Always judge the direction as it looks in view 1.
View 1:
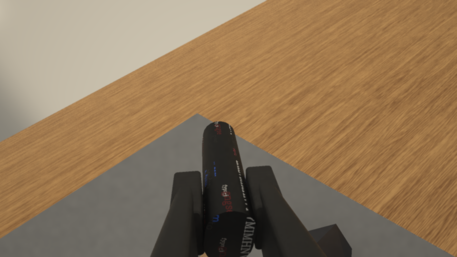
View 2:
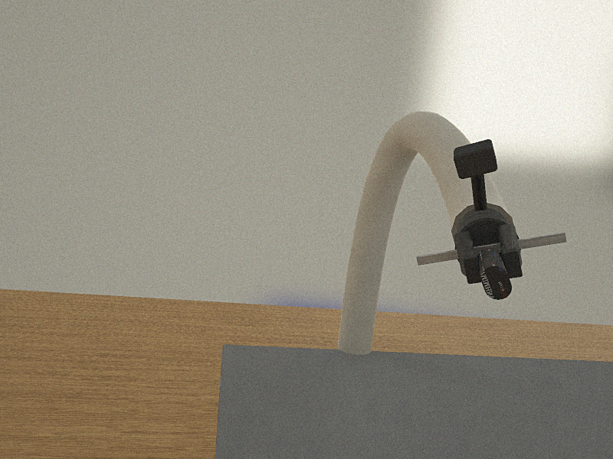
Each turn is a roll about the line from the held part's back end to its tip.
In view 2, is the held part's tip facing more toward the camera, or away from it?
Toward
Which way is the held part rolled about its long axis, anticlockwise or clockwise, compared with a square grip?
Clockwise
